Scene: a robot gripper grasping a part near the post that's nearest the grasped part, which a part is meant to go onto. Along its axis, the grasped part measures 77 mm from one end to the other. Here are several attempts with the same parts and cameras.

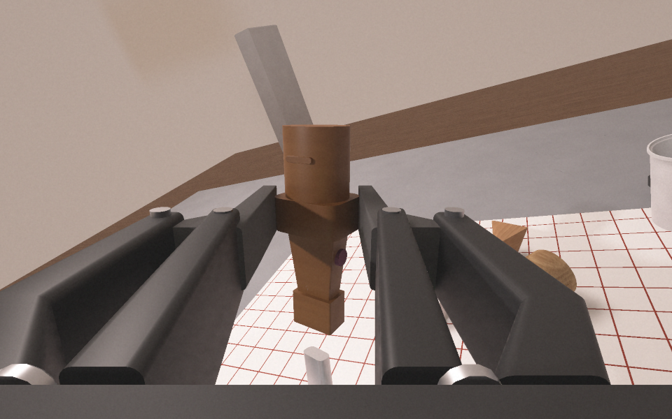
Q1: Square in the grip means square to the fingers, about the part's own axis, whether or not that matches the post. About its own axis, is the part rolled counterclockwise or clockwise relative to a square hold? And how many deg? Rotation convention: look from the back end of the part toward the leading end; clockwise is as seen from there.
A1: clockwise, 32°
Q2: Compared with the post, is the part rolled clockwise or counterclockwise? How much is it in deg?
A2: counterclockwise, 13°

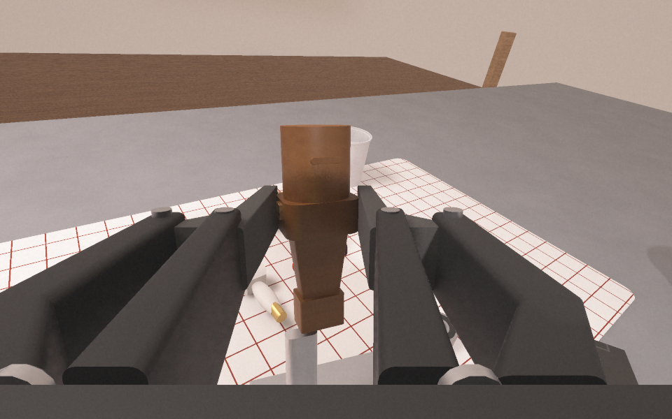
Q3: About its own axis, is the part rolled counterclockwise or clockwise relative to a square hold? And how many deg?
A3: counterclockwise, 22°
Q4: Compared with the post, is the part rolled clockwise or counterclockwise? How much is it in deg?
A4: counterclockwise, 2°
